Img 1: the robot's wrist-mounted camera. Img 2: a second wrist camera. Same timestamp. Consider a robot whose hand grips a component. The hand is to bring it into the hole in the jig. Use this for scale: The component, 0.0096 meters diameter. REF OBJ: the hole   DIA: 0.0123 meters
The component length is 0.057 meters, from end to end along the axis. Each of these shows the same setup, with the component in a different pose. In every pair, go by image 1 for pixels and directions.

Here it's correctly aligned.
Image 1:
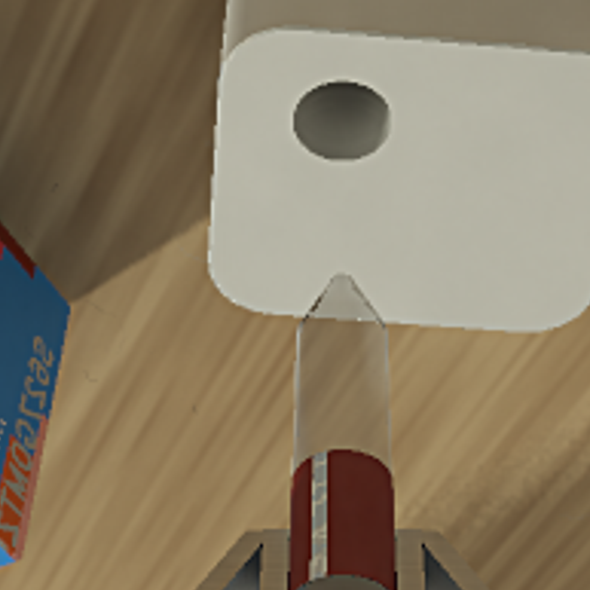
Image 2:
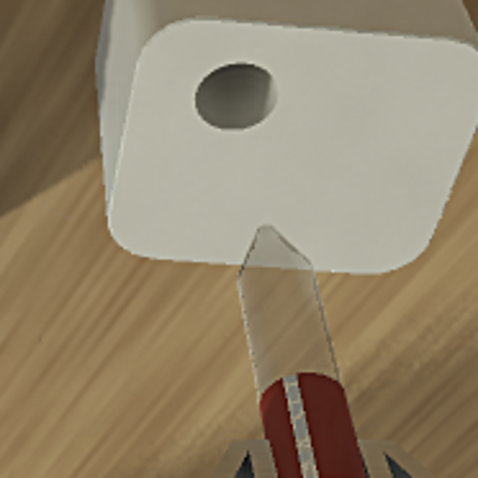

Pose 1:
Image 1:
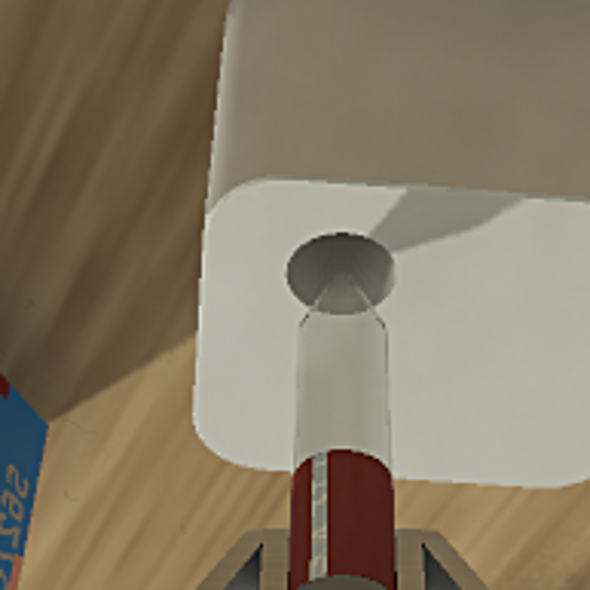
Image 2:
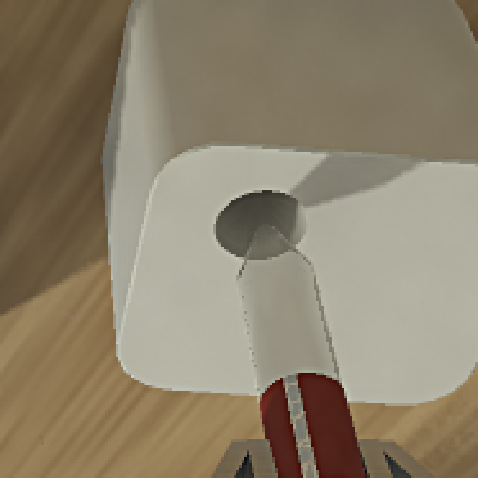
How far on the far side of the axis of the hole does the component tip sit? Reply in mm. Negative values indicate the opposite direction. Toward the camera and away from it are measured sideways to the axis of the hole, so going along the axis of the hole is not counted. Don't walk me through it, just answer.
-1.1
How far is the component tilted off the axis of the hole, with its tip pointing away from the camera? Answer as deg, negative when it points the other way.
0
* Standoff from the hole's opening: 2.3 mm

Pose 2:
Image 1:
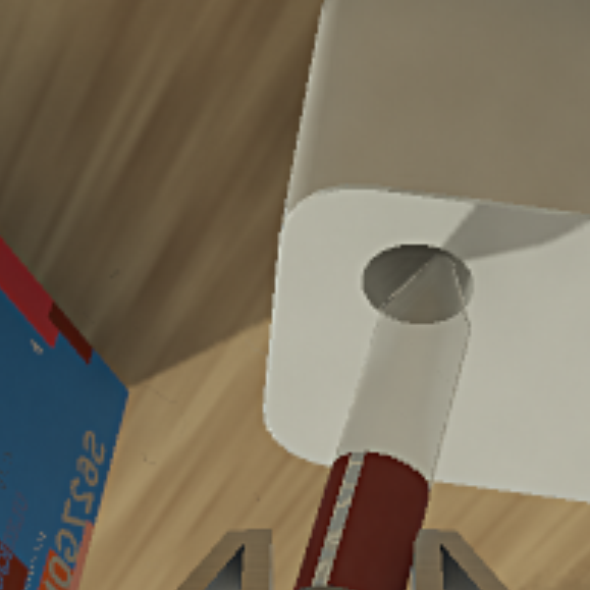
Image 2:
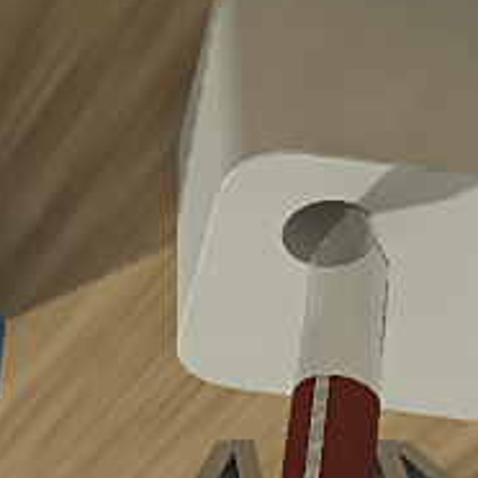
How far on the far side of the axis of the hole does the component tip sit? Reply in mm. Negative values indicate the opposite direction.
-4.2
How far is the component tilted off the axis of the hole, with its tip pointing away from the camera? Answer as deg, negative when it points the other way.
-5
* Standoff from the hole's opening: 0.5 mm

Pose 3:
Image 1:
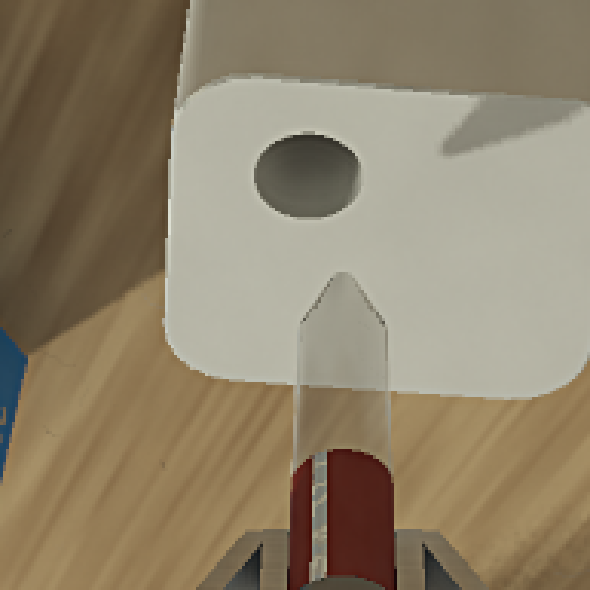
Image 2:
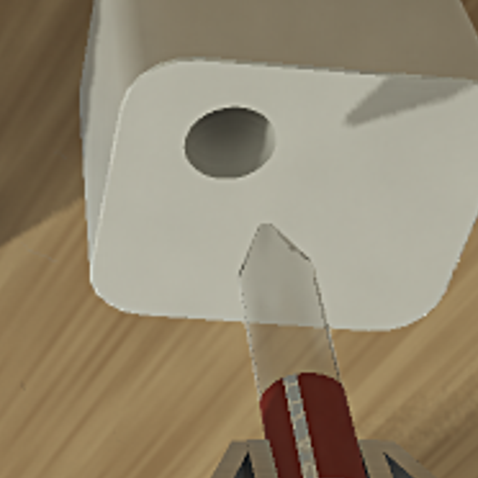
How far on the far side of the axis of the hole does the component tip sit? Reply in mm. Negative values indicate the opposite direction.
+5.5
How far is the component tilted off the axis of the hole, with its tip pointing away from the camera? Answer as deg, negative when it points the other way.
-1
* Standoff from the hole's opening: 11.0 mm

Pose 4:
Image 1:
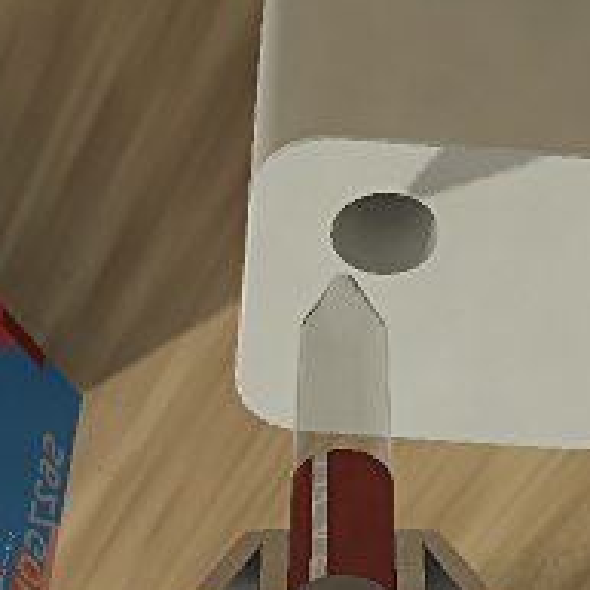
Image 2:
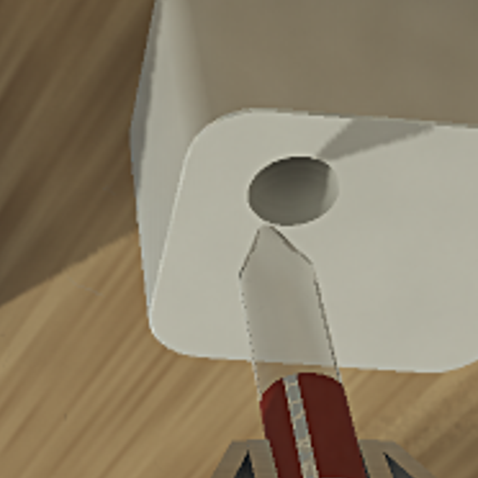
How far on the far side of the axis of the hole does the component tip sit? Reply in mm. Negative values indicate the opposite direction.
+0.2
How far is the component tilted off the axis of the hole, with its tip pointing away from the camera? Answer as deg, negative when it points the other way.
0
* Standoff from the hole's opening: 7.5 mm

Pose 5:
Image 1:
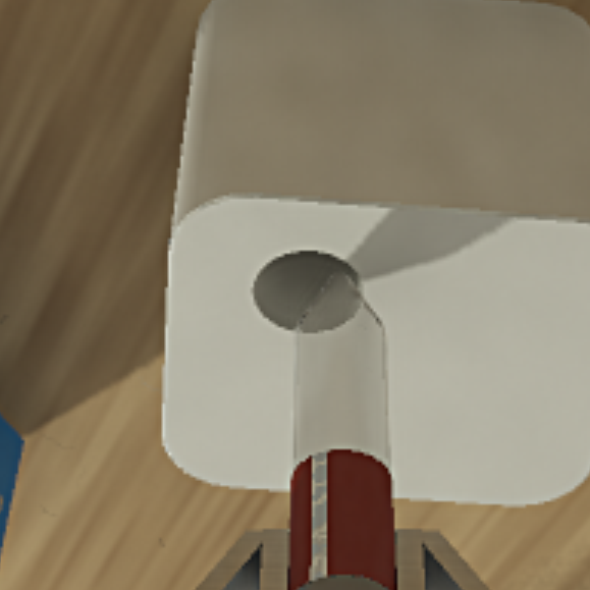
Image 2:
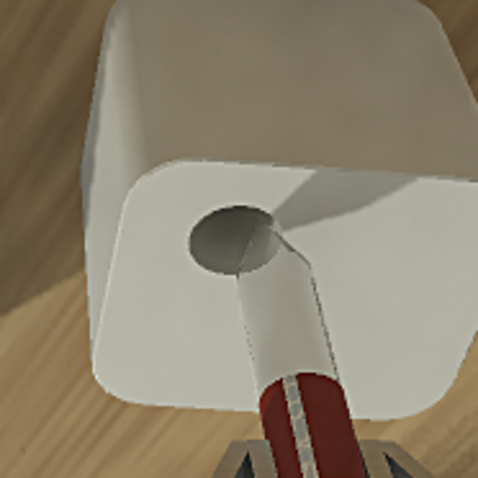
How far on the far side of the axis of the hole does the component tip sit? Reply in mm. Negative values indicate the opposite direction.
-1.9
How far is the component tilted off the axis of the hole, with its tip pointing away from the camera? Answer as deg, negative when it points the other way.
0
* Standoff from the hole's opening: 0.2 mm
